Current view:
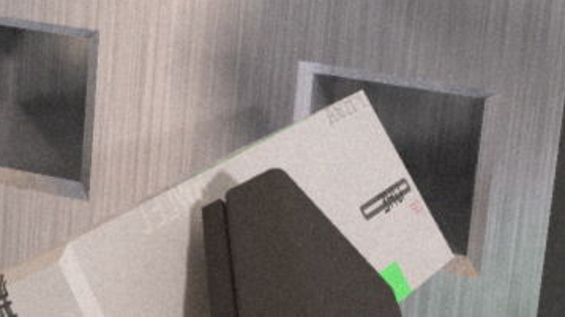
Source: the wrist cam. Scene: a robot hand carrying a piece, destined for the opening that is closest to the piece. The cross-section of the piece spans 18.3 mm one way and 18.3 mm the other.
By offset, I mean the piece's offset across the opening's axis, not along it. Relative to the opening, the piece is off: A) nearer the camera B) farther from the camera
A
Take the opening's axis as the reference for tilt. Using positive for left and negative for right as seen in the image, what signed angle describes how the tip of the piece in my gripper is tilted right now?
-18°
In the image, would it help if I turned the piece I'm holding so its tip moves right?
No
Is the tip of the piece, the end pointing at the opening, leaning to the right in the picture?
Yes
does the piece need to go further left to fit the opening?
no
